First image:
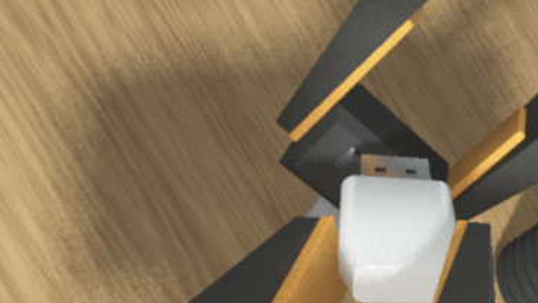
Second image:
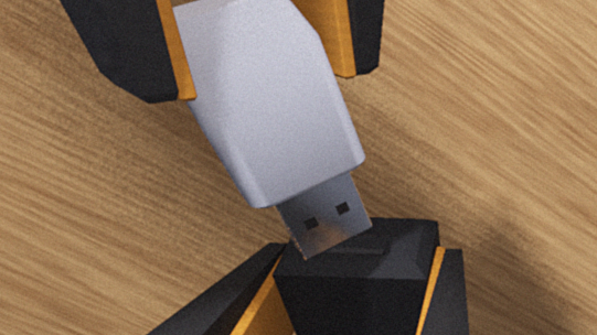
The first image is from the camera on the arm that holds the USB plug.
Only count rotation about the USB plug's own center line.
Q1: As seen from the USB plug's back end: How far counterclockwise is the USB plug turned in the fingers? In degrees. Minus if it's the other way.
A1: -11
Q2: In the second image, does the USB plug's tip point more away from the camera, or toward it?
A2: away
